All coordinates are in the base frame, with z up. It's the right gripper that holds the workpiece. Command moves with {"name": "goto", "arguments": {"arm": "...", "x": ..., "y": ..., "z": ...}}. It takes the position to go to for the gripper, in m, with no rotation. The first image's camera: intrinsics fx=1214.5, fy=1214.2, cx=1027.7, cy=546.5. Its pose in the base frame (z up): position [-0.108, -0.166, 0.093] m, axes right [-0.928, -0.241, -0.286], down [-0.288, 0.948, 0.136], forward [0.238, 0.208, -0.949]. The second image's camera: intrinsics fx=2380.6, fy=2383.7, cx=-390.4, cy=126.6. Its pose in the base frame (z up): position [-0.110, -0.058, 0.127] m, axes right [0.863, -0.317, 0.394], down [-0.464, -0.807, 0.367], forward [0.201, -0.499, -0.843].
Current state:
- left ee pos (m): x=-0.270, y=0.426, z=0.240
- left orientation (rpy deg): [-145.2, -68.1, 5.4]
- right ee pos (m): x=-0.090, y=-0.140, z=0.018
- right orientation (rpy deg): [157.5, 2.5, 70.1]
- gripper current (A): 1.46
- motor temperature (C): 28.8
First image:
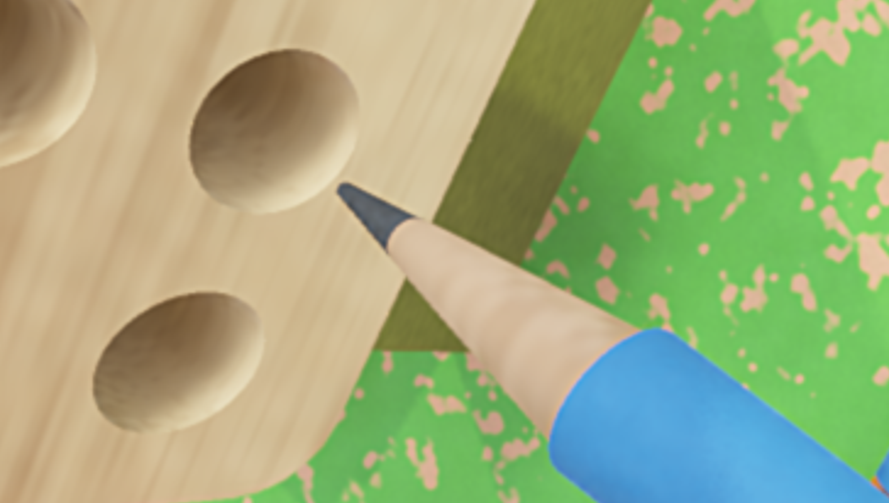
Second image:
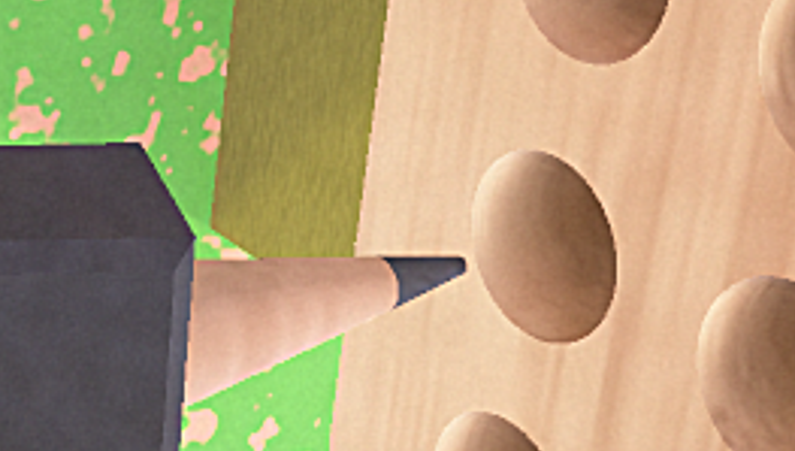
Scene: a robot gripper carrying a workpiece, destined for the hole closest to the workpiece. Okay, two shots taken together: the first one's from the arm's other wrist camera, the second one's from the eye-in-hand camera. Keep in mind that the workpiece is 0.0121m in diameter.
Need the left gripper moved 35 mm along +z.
{"name": "goto", "arguments": {"arm": "left", "x": -0.270, "y": 0.426, "z": 0.275}}
